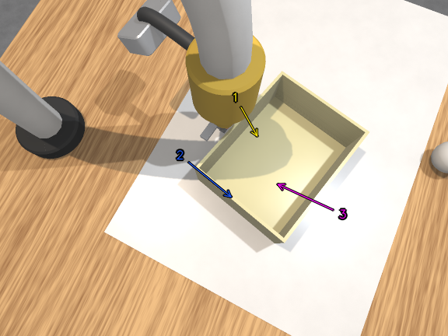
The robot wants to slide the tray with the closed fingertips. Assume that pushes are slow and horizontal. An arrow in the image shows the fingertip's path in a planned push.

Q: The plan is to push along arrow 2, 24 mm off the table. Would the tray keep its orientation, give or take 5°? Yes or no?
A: No
